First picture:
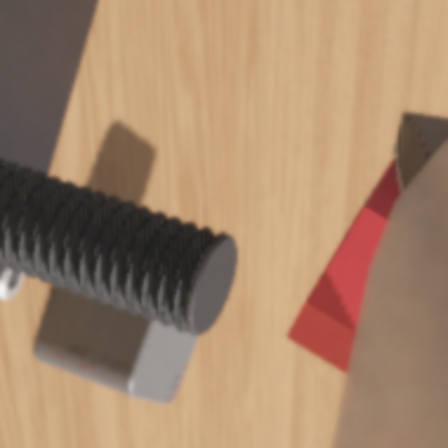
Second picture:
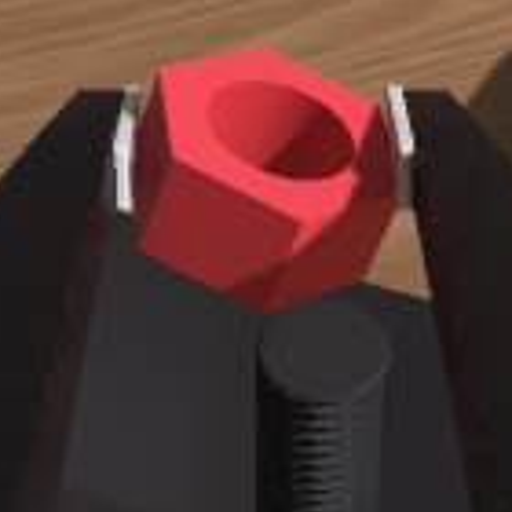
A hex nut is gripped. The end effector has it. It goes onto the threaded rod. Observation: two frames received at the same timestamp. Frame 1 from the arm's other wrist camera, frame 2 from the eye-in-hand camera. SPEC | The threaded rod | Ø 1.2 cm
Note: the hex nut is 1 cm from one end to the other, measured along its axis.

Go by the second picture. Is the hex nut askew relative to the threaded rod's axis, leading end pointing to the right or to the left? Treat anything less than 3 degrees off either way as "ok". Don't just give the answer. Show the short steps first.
Leading end at (243, 221)
10 mm back along its center line: (280, 131)
If it were straight, that would be at (242, 135)
The difference has a component of 37.4 px to the right
At about 12.55 px/mm, that's 37.4 / 12.55 = 3.0 mm
Its tail end leans asin(3.0 / 10) = 17° that way, so its leading end points to the left
Final answer: Left

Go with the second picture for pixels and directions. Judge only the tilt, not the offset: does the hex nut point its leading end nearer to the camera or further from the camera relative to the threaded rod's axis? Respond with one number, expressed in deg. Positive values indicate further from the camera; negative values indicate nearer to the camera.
-7

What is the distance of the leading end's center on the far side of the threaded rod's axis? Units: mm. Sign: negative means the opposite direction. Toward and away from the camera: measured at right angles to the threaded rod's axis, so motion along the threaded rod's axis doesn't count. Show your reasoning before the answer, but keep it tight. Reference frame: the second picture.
The second picture: leading end at (243, 221), threaded rod at (323, 347)
The first picture: leading end at (338, 247), threaded rod at (216, 286)
Let g be the gap along the axis, d the offset away from the second picture's camera, and s the offset to the right in the second picture
s ≈ -6.9 mm
In the second picture it looks 10.2 mm out along the axis: 0.63 g + 0.77 d + 0.03 s = 10.2
In the first picture it looks 10.9 mm out along the axis: 0.95 g + 0.28 d + 0.15 s = 10.9
Solving: g = 11.3 mm, d = 4.3 mm
Final answer: 4.3

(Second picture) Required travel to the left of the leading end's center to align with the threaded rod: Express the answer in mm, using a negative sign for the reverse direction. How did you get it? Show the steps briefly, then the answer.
Leading end at (243, 221), threaded rod at (323, 347)
Gap along the axis ≈ 11.3 mm
Pushed straight on, it lands at (244, 309)
Its miss has a component of 79.4 px to the left
Scale that way ≈ 11.54 px/mm
Offset = 79.4 / 11.54 = 6.9 mm
Final answer: -6.9
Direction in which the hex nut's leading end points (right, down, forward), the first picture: [-0.85, -0.51, 0.10]
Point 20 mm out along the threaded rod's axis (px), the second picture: (329, 185)
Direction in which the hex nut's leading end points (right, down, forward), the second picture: [-0.30, 0.84, 0.45]
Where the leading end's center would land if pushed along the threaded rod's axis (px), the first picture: (242, 216)
